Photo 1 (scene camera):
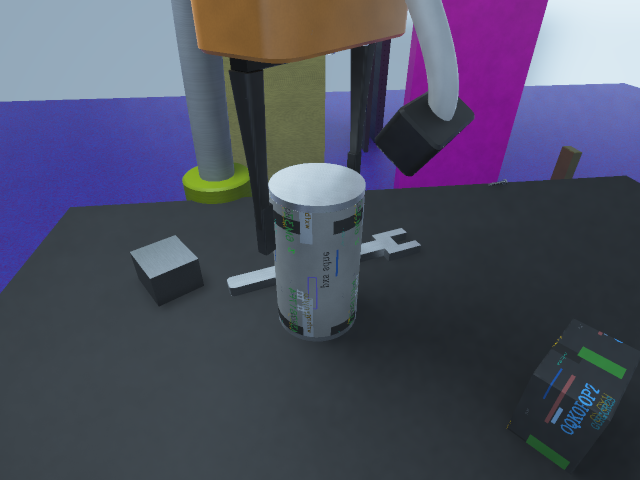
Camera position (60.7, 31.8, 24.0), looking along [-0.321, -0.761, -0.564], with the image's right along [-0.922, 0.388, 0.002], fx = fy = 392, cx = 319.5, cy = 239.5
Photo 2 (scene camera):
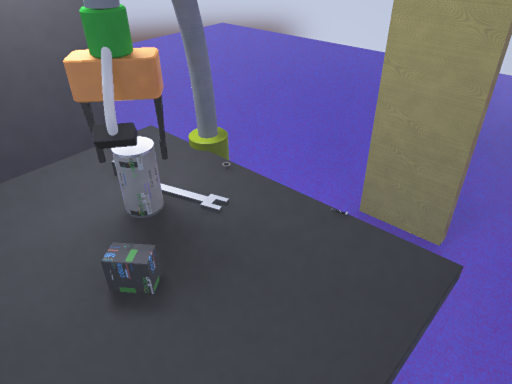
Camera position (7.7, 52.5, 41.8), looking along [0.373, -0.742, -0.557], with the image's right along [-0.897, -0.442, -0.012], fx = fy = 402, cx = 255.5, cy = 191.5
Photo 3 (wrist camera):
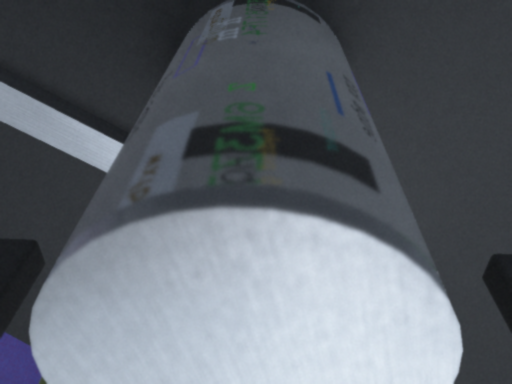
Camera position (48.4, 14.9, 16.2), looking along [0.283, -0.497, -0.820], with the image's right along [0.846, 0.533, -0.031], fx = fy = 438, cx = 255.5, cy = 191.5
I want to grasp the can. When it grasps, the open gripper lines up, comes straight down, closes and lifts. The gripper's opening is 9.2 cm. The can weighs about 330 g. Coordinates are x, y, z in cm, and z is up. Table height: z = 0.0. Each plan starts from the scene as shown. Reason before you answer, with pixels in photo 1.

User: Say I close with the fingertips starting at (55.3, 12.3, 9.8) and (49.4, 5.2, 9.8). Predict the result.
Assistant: Open fingertips: (279, 246) and (321, 184)
Their height above the table: 9.8 cm
Way in: clear.
The fingers overlap it by 2.4 cm from their tips.
Width at the pads: 6.3 cm
Once gripped, the pads press on it about 10° from head-on.
Weight: about 330 g
Center of mass: (317, 254), 1.1 cm horizontally from the middle of where it's gripped
The pads can hold that.
Answer: It's held firmly, and lifts cleanly.

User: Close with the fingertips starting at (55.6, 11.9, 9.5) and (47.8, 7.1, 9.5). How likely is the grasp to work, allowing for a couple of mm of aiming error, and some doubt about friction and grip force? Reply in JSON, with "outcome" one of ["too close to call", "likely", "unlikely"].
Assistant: Open fingertips: (272, 247) and (349, 192)
Their height above the table: 9.5 cm
Way in: clear.
The fingers overlap it by 2.7 cm from their tips.
Width at the pads: 6.5 cm
Once gripped, the pads press on it head-on.
Weight: about 330 g
Center of mass: (317, 254), 0.1 cm horizontally from the middle of where it's gripped
The pads can hold that.
Answer: {"outcome": "likely"}

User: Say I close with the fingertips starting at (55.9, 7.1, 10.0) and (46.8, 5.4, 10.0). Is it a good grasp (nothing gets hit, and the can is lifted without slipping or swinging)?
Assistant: Open fingertips: (248, 207) and (350, 176)
Their height above the table: 10.0 cm
Way in: clear.
The fingers overlap it by 2.2 cm from their tips.
They only catch its edge, so the first finger pushes it aside.
Answer: No
